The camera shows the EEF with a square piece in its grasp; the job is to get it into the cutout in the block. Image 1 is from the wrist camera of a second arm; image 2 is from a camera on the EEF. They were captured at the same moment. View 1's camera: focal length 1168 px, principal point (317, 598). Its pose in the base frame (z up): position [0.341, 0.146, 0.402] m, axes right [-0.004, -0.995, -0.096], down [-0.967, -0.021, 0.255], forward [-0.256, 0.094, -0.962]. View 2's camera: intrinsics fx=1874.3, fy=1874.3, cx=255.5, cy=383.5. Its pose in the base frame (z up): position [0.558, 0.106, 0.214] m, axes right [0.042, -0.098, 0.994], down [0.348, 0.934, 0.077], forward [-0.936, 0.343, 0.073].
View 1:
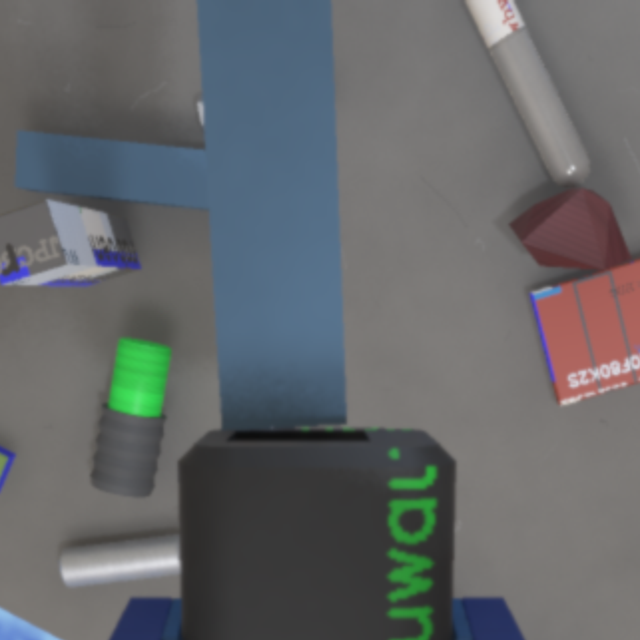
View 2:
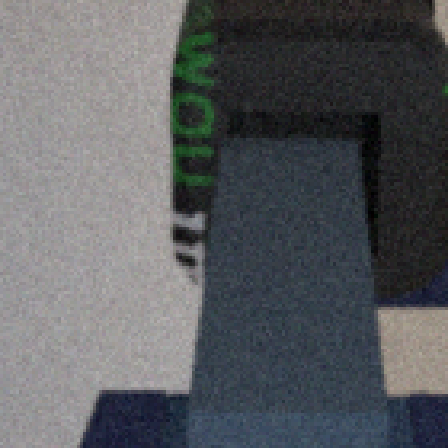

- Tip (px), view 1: (286, 424)
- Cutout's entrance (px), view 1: (299, 435)
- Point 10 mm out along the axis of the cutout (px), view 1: (298, 364)
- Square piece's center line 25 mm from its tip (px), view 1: (277, 244)
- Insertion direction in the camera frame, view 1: [0.00, 0.98, 0.22]
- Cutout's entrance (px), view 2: (304, 185)
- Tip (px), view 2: (289, 202)
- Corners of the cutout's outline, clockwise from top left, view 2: (228, 111), (381, 111), (377, 257), (229, 257)
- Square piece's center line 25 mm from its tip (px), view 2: (288, 265)
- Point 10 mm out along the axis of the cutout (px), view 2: (306, 205)
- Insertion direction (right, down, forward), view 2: [0.00, -0.34, 0.94]
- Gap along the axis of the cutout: 1.5 mm
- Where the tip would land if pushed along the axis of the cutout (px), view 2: (289, 199)
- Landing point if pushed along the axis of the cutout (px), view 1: (286, 434)
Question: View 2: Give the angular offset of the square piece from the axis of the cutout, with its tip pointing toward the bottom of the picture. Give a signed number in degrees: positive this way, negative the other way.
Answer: -2
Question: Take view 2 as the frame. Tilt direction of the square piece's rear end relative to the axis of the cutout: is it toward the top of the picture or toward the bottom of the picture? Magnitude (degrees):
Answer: Down, 2°
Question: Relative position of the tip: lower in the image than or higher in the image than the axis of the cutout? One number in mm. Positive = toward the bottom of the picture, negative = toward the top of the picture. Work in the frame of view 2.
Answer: 1.9
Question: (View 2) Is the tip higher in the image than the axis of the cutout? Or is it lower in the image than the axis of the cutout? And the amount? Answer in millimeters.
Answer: Lower, 1.9 mm
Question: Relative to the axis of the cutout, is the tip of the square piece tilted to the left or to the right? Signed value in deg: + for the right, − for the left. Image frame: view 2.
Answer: 1
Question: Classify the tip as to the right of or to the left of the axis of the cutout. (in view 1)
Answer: Left
